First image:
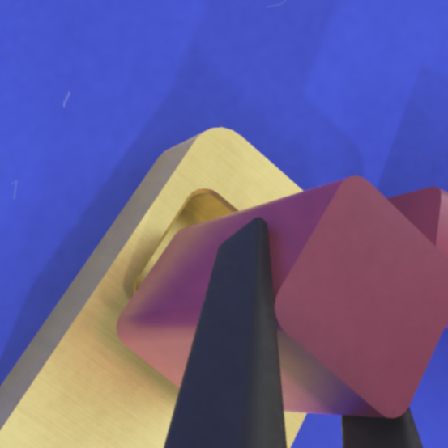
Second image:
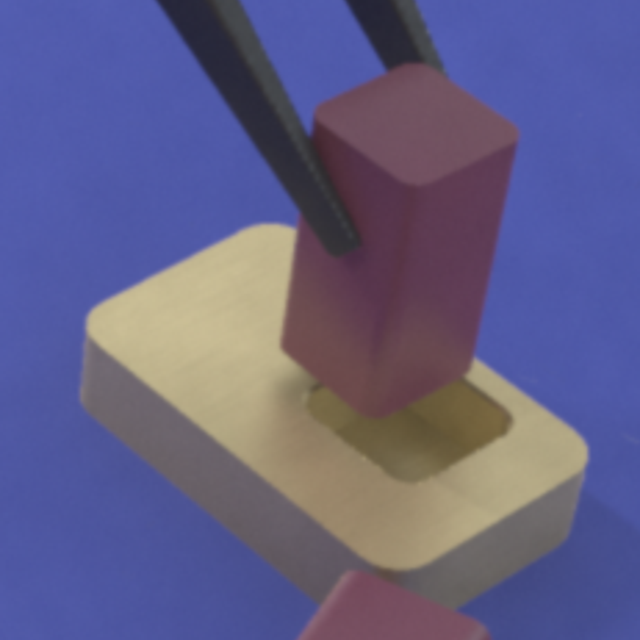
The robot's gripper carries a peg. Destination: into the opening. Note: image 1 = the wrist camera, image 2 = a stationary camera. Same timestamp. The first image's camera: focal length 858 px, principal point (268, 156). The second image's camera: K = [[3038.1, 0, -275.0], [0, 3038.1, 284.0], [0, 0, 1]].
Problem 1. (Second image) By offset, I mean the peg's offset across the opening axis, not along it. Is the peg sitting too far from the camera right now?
Yes
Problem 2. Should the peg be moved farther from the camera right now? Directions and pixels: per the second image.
No
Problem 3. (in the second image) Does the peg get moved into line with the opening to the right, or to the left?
right
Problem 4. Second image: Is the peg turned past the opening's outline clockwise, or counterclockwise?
clockwise
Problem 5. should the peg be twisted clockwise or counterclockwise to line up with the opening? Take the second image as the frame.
counterclockwise
